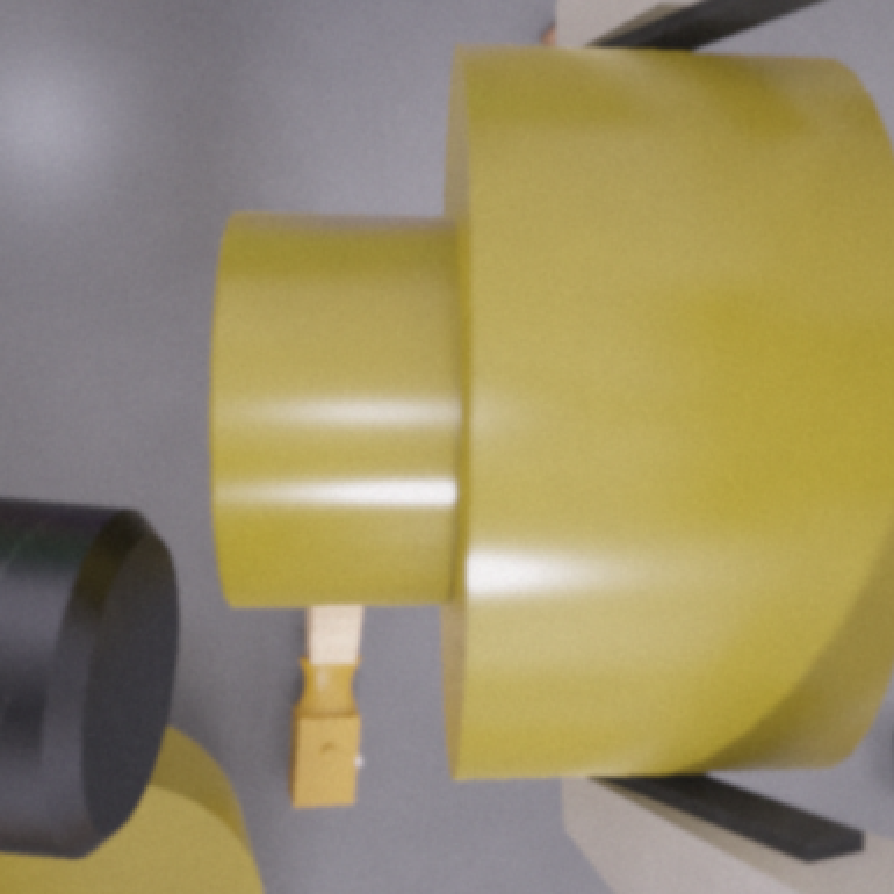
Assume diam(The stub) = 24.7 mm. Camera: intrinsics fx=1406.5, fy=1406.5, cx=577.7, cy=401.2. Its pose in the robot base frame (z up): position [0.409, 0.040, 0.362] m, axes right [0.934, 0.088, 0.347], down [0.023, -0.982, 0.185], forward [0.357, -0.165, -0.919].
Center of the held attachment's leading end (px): (233, 409)
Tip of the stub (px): (135, 682)
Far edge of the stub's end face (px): (176, 671)
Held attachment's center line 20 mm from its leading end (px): (485, 410)
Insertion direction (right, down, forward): [-1.00, -0.09, 0.01]
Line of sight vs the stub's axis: 73.6°
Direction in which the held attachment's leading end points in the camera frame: [-0.99, -0.01, -0.13]
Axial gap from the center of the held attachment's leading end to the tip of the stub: 2.6 mm
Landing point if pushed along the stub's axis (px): (201, 406)
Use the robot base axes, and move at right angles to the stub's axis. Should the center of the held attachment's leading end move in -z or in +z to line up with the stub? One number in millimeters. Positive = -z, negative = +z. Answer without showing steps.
-13.1
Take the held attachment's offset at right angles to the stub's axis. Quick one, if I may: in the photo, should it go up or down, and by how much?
Down, 21.0 mm
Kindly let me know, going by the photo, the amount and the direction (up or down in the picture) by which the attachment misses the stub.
Up, 21.0 mm
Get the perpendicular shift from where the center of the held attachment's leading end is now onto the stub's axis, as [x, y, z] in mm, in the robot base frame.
[-5.2, -17.7, 13.1]
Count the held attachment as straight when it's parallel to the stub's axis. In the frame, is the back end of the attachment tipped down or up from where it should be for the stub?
up
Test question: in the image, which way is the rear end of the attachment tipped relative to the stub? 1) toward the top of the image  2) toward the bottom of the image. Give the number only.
1
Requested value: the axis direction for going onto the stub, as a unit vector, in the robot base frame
[-0.93, 0.00, -0.37]
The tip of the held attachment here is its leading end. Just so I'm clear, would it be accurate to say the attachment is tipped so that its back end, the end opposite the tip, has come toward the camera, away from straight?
No
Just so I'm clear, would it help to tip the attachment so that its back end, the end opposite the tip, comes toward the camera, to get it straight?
Yes
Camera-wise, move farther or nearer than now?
Nearer
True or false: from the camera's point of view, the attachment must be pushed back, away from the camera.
False
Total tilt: 9.3°
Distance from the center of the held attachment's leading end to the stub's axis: 22.6 mm
